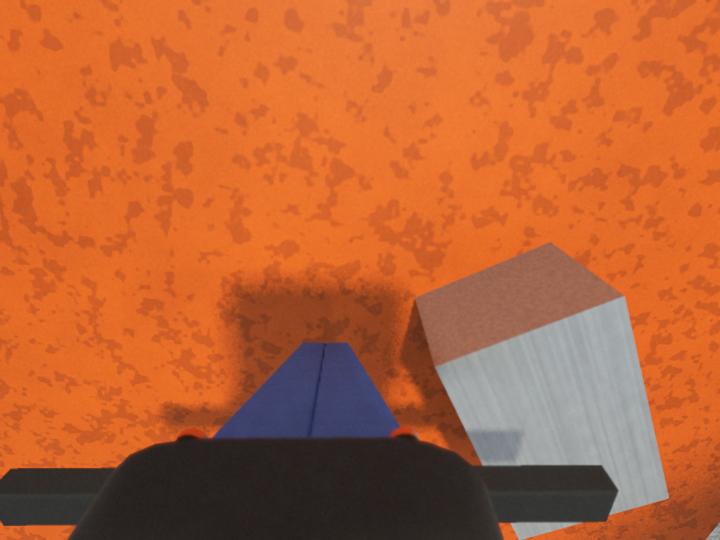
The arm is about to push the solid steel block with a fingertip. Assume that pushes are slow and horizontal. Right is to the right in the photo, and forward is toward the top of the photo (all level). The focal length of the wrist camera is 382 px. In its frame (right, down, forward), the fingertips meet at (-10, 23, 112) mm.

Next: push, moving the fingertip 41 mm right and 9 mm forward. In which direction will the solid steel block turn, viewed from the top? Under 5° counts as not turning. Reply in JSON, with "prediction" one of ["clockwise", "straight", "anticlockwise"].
{"prediction": "clockwise"}

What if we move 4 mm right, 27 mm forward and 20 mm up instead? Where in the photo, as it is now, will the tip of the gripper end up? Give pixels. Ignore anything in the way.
(330, 297)

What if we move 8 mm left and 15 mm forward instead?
(294, 303)
